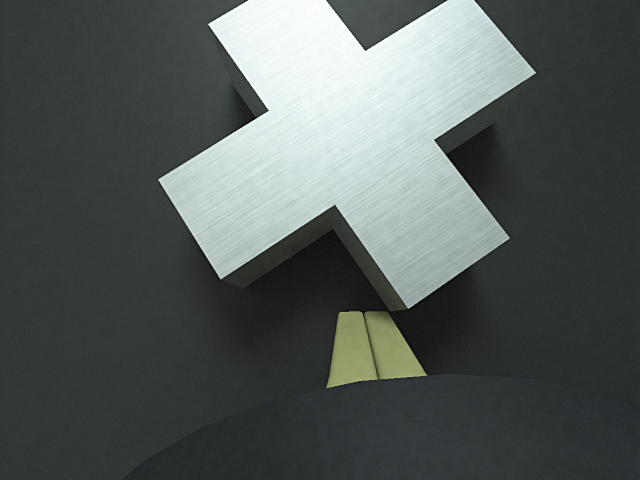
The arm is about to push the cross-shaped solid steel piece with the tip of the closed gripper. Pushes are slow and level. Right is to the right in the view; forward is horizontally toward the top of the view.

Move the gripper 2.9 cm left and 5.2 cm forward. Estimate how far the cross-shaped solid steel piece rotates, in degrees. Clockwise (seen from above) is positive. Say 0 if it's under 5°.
32
